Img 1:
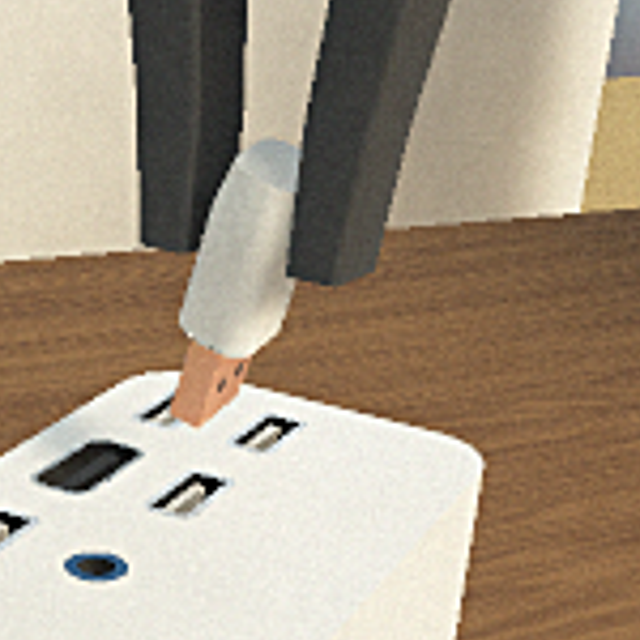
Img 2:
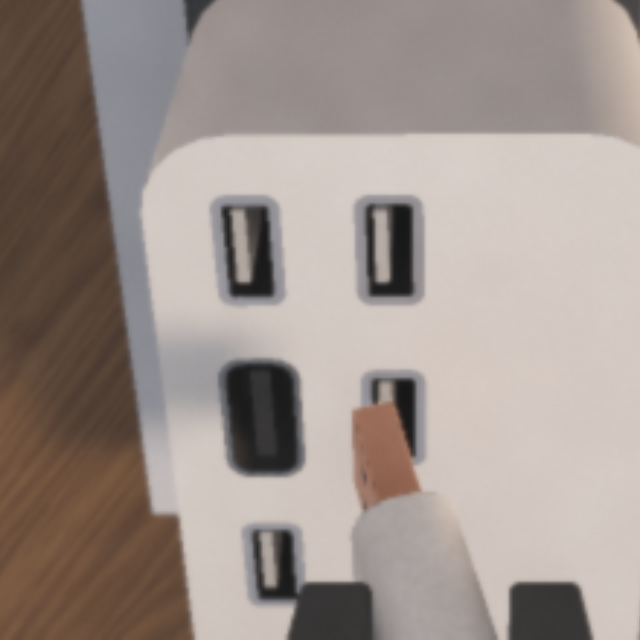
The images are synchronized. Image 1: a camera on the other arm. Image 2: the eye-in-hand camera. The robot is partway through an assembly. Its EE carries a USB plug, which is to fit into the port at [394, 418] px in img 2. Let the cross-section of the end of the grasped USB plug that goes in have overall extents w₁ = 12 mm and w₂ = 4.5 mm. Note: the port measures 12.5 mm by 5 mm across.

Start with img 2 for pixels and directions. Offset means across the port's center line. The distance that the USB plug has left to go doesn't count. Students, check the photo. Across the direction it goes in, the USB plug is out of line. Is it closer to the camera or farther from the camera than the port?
Closer

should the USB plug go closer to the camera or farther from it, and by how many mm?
farther from the camera, 6.5 mm

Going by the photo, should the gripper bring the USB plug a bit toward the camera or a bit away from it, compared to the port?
A bit away from the camera, 6.5 mm.

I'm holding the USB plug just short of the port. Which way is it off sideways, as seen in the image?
Left.

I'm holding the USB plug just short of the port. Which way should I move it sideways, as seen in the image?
Right.

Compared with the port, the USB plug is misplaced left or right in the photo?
Left

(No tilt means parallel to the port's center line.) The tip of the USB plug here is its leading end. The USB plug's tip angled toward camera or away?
toward

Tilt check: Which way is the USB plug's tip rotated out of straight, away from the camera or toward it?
The tip is rotated 4.7° toward the camera.

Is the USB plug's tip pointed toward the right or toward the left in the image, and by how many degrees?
Toward the left, 16.4°

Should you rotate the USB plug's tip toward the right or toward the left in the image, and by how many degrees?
Toward the right, 16.4°
